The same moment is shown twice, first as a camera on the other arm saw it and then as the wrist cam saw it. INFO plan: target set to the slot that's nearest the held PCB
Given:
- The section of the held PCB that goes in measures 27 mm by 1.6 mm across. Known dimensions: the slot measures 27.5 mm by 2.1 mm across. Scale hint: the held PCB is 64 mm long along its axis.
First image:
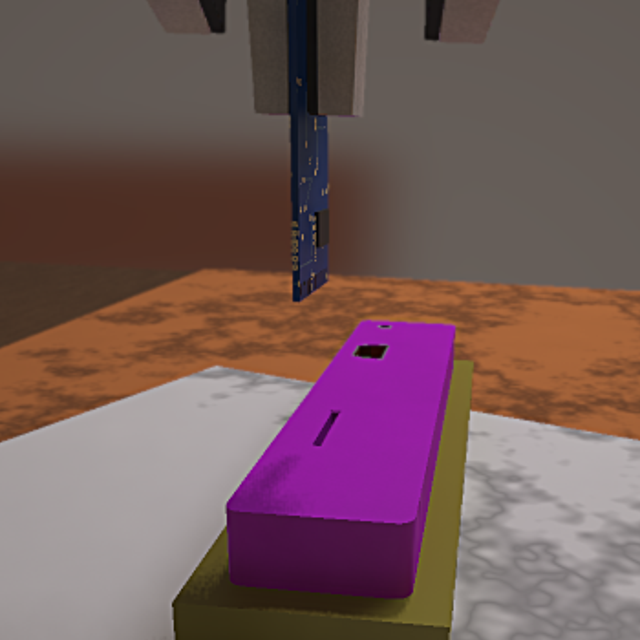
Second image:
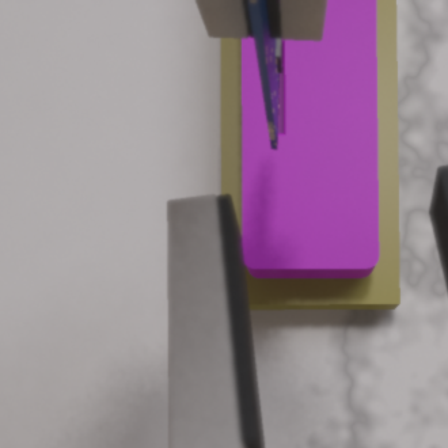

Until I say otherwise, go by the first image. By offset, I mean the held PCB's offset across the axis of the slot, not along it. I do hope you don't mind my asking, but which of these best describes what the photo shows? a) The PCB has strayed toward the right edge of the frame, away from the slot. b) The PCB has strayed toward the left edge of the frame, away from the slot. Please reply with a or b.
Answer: b

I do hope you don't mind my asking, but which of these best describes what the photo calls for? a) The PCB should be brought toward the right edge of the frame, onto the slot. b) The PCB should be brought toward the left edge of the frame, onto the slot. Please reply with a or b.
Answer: a

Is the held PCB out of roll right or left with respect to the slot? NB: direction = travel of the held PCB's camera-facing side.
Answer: left

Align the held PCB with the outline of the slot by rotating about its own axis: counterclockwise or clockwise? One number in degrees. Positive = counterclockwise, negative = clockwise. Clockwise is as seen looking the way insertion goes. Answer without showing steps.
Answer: 2

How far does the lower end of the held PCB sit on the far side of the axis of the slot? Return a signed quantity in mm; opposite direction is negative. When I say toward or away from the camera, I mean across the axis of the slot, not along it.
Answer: -19
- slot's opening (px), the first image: [325, 426]
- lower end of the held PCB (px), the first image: [311, 291]
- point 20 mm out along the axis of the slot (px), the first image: [325, 355]
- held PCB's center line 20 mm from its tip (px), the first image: [310, 202]
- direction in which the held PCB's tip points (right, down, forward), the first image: [-0.03, 0.95, 0.32]
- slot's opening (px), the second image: [279, 87]
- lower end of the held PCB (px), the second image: [275, 94]
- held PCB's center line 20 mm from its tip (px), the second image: [271, 54]
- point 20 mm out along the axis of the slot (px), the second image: [276, 55]
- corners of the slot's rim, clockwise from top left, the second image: [276, 42], [283, 42], [283, 133], [276, 133]
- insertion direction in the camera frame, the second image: [-0.03, 0.03, 1.00]
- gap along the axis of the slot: 40 mm
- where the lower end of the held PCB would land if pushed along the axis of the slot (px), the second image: [282, 151]
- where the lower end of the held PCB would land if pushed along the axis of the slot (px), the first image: [312, 452]
